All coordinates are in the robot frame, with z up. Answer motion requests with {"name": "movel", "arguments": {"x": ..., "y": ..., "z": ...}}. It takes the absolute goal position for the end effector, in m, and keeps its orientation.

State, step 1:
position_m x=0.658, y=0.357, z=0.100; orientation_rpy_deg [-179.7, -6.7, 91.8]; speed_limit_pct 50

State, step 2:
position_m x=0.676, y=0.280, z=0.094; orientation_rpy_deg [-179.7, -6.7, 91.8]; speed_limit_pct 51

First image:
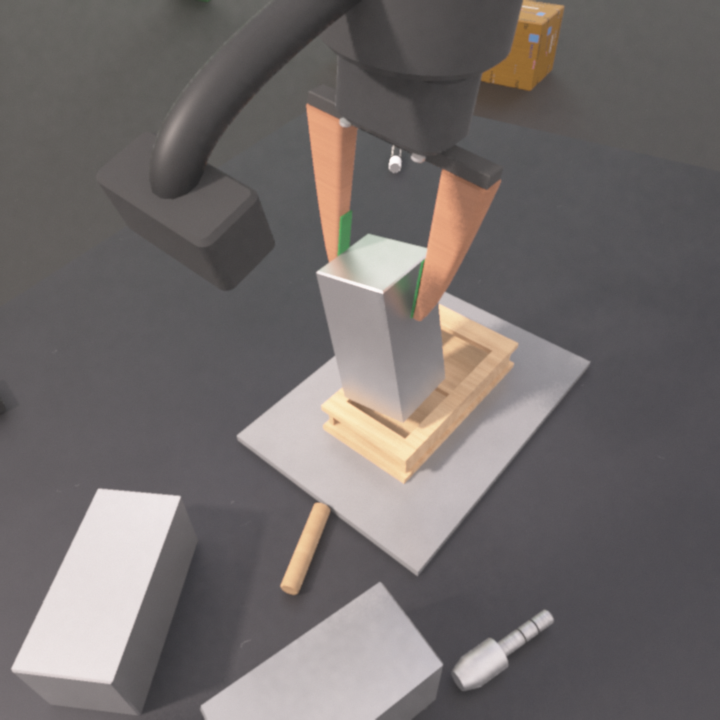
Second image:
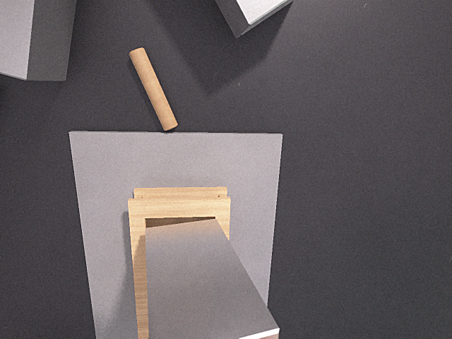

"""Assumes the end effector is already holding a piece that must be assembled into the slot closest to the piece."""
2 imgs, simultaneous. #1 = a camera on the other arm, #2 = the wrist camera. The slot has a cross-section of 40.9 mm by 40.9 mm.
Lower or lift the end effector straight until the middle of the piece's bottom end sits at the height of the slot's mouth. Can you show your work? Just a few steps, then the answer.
Now at x=0.676, y=0.280, z=0.094
Move by x=0.000, y=0.000, z=-0.007
x: 0.676 + 0.000 = 0.676
y: 0.280 + 0.000 = 0.280
z: 0.094 - 0.007 = 0.087
So: {"name": "movel", "arguments": {"x": 0.676, "y": 0.280, "z": 0.087}}
